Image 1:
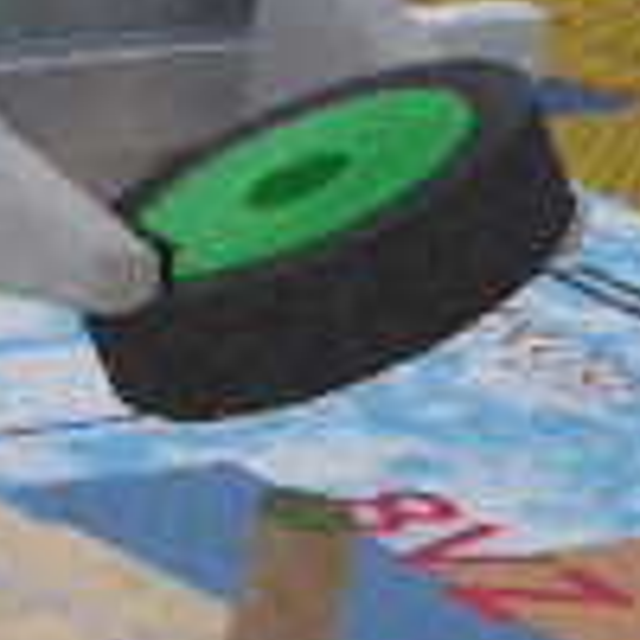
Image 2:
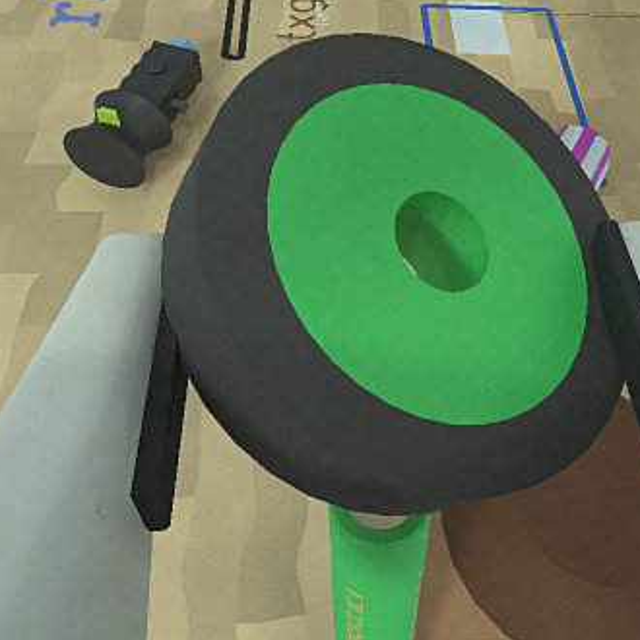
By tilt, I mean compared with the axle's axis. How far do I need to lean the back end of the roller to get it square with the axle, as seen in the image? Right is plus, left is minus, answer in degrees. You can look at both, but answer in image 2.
-27°
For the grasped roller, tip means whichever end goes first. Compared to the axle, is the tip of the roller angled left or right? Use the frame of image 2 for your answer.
Left.
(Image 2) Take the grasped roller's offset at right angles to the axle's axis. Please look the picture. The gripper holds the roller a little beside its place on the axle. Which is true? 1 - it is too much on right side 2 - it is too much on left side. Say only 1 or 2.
2
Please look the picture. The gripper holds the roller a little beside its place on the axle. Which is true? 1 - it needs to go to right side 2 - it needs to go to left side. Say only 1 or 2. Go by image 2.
1
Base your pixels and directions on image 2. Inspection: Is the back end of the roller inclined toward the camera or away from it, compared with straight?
The back end is inclined 20° toward the camera.
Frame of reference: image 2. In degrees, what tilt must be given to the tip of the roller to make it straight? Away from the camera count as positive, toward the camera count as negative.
-20°
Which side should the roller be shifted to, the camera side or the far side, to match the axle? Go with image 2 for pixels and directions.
The far side, 2 mm.
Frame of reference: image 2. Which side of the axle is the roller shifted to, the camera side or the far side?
The camera side, 2 mm.
